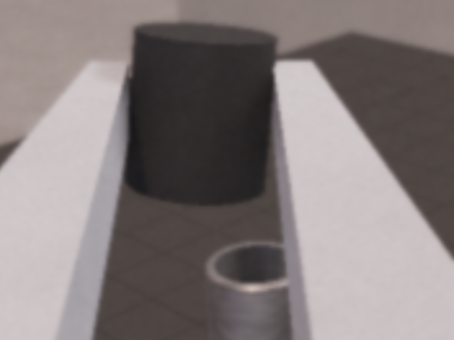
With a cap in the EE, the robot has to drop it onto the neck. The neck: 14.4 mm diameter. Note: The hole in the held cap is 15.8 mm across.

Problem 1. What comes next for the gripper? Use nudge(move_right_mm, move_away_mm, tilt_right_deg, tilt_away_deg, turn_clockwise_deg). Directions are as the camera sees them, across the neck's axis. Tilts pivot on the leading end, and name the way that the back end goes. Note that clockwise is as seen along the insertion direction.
nudge(7.7, 1.2, -8, -8, 0)
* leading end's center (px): (194, 186)
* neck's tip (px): (256, 263)
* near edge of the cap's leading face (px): (195, 205)
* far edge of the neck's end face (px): (253, 241)
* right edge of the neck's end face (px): (308, 260)
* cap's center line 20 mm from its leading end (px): (205, 37)
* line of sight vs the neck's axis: 63.4°
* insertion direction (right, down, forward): [0.06, 0.95, 0.31]
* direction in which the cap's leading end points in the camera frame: [-0.08, 0.98, 0.18]
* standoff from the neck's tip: 13 mm
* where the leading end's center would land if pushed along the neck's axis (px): (200, 271)
